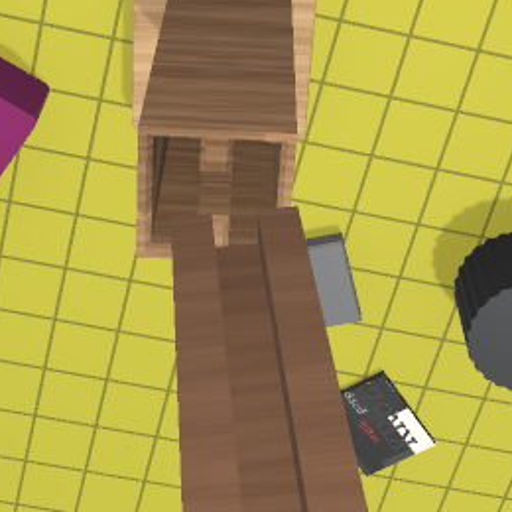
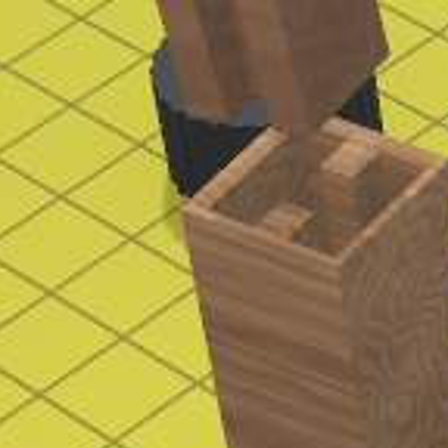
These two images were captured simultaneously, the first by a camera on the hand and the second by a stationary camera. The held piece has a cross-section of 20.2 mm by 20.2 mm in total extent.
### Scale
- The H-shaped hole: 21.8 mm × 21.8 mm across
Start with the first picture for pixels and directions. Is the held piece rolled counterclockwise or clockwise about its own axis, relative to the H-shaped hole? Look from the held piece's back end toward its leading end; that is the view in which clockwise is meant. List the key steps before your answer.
Across its leading end, its midline runs from (180, 264) to (290, 254)
Matched to the H-shaped hole, that would run from (180, 261) to (290, 257)
So it's rolled about 5° counterclockwise
So: counterclockwise
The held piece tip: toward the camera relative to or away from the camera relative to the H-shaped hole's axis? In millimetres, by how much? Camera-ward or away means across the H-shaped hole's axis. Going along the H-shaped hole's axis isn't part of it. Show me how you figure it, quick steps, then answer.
The first picture: leading end at (236, 259), H-shaped hole at (214, 197)
The second picture: leading end at (292, 91), H-shaped hole at (316, 183)
Let g be the gap along the axis, d the offset away from the first picture's camera, and s the offset to the right in the first picture
s ≈ 4.3 mm
In the first picture it looks 9.5 mm out along the axis: 0.58 g + 0.81 d - 0.02 s = 9.5
In the second picture it looks -1.2 mm across the axis (right is positive): 0.68 d - 0.73 s = -1.2
Solving: g = 12.5 mm, d = 2.9 mm
So: away, 2.9 mm
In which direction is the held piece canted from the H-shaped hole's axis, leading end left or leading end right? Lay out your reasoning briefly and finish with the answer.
Leading end at (236, 259)
30 mm back along its center line: (254, 405)
If it were straight, that would be at (228, 405)
The difference has a component of 26.0 px right
At about 7.41 px/mm, that's 26.0 / 7.41 = 3.5 mm
Its back end leans asin(3.5 / 30) = 7° that way, so its leading end points left
So: left
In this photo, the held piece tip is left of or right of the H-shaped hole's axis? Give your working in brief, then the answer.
Leading end at (236, 259), H-shaped hole at (214, 197)
Gap along the axis ≈ 12.3 mm
Pushed straight in, it lands at (238, 212)
Its miss has a component of 24.8 px right
Scale that way ≈ 5.78 px/mm
Offset = 24.8 / 5.78 = 4.3 mm
So: right
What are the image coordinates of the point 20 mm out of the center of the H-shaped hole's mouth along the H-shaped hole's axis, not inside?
(207, 275)
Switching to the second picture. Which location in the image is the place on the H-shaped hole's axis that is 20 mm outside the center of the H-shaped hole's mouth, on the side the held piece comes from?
(296, 65)
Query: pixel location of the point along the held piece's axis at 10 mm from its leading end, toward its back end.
(275, 29)
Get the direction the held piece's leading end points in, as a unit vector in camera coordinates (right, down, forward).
[0.17, 0.72, 0.67]
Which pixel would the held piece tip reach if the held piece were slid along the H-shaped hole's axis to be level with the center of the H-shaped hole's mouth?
(304, 162)
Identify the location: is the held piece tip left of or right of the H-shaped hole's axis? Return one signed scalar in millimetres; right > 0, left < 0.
-1.2
